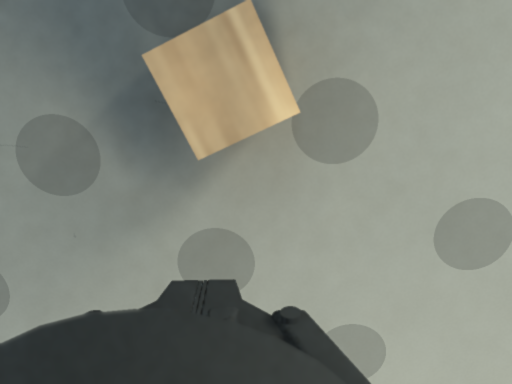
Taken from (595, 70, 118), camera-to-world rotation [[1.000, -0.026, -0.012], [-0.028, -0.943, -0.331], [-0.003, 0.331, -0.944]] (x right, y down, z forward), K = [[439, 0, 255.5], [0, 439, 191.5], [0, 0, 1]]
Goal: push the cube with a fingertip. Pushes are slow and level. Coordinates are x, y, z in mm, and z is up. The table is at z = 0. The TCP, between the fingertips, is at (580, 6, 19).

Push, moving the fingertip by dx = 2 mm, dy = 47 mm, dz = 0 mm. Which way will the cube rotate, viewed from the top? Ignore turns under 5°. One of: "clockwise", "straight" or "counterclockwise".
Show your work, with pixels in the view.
The push goes from (204, 299) to (199, 121).
In the view, it goes mostly up.
The center of mass is at (226, 79).
The push's line passes left of the center of mass.
Pushing up, left of the center of mass, turns it clockwise.
Answer: clockwise

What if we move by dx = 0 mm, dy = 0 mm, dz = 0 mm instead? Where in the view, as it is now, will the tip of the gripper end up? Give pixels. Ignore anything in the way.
(204, 300)
